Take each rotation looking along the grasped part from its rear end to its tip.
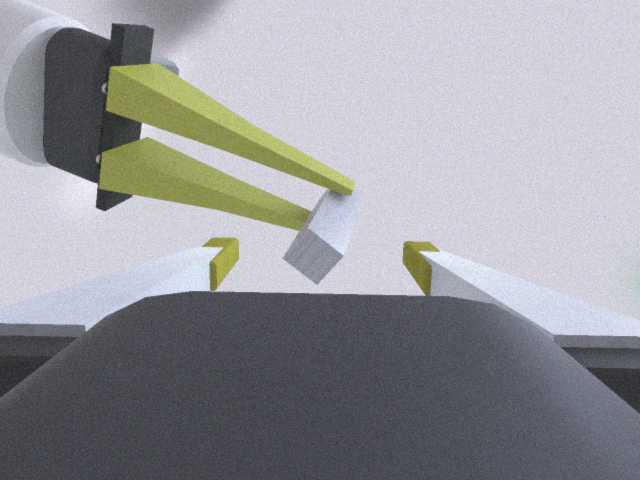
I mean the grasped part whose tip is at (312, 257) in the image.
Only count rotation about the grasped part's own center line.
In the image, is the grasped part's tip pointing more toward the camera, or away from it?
toward
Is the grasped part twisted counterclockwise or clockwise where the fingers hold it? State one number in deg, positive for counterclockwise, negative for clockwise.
+18.0
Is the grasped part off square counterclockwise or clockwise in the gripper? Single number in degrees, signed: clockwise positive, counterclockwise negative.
-18.0
